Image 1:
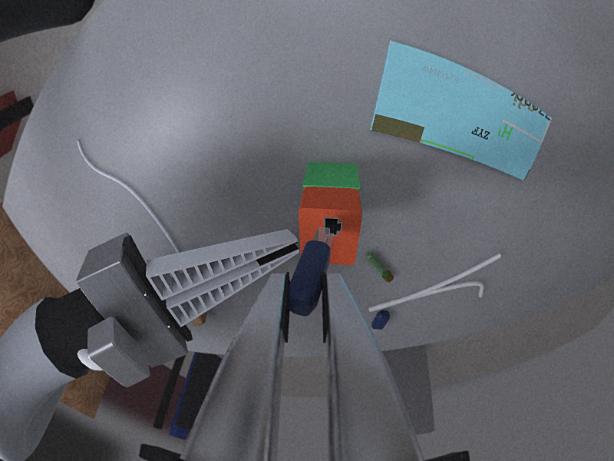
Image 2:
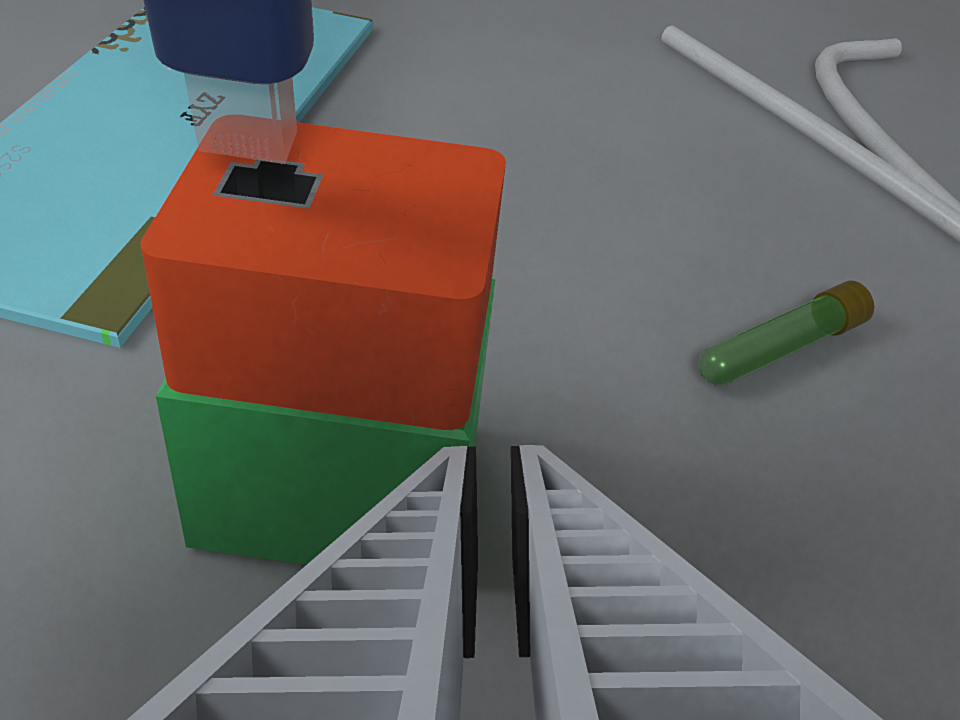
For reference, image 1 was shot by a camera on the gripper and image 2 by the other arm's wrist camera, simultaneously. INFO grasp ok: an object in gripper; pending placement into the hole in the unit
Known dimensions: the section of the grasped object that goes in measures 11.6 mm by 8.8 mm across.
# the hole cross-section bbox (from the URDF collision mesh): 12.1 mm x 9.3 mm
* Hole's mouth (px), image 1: (331, 226)
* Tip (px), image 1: (324, 234)
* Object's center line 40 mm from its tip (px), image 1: (305, 290)
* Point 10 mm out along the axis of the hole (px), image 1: (330, 237)
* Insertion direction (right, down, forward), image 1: [0.10, -0.64, 0.76]
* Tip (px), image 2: (248, 142)
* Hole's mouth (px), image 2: (269, 185)
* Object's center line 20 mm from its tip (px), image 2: (230, 11)
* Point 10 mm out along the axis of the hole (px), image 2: (264, 123)
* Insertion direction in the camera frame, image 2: [-0.09, 0.72, 0.69]
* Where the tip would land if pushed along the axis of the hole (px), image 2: (253, 198)
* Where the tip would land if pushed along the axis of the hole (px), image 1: (324, 224)
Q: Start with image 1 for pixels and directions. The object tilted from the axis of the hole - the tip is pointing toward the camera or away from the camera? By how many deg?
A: Toward, 1°
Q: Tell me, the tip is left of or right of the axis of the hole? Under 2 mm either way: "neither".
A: Left
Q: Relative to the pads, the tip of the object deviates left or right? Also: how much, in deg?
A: Right, 14°
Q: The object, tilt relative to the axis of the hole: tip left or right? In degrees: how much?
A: Right, 9°
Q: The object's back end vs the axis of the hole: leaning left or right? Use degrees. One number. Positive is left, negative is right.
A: 9
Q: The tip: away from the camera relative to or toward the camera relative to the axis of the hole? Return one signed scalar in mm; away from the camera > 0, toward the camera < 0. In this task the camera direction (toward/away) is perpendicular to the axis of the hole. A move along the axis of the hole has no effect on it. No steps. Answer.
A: -1.1
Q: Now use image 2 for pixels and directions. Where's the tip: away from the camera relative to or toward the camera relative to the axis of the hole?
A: Toward
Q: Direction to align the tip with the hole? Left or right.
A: Right
